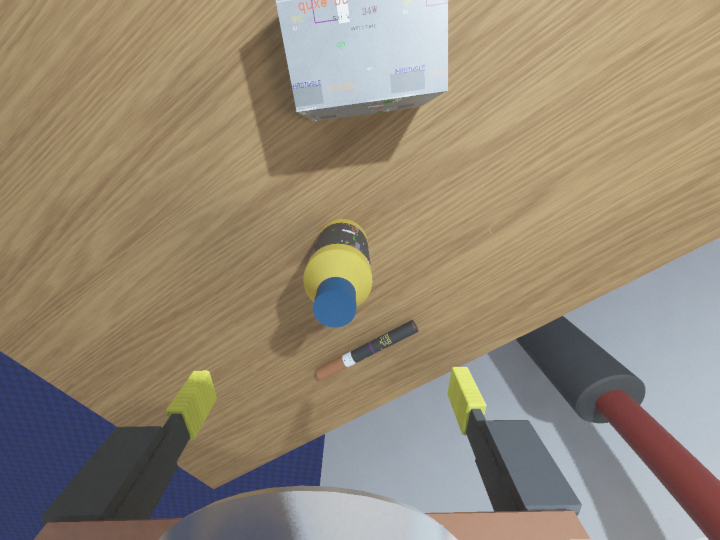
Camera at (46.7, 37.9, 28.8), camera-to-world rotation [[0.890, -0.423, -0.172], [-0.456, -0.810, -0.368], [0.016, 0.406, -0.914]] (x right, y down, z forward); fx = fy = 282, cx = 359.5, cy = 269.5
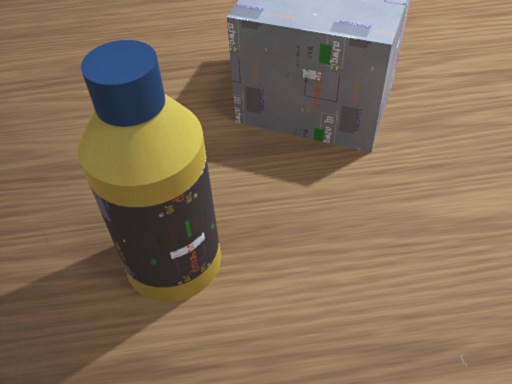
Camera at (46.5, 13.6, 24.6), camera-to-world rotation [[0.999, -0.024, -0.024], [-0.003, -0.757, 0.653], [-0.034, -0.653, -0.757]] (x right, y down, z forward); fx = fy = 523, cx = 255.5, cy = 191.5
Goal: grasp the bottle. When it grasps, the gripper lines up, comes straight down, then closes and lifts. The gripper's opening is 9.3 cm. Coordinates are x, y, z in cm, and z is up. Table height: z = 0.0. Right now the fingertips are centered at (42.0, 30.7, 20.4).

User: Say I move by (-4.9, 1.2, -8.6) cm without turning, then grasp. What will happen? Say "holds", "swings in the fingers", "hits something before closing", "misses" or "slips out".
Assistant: hits something before closing
